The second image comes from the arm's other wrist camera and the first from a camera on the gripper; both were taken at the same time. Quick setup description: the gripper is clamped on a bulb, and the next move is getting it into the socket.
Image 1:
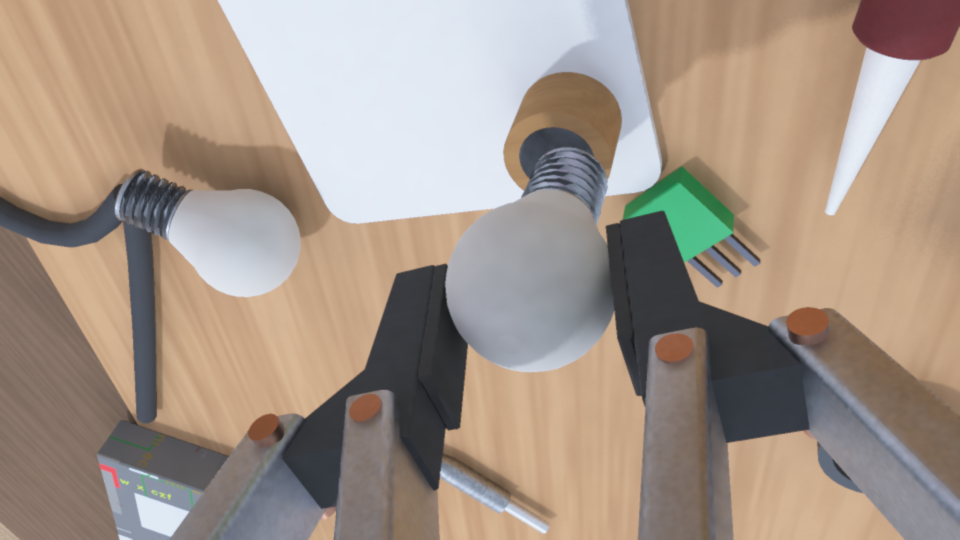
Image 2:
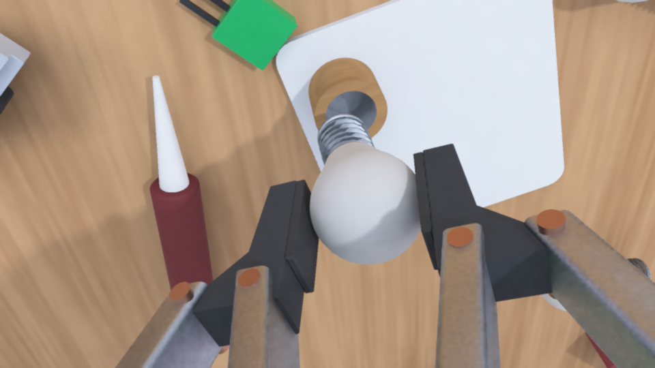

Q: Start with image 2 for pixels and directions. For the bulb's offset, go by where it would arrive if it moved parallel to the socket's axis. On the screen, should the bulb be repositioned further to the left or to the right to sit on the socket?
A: It should be repositioned further to the right.

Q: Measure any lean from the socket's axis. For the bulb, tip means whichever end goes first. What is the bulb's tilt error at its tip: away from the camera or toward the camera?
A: The tip is off by 2.4° toward the camera.

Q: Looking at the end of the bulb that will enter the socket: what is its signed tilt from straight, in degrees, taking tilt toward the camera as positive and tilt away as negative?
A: 2.4°

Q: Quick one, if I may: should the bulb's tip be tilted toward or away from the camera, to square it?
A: Away
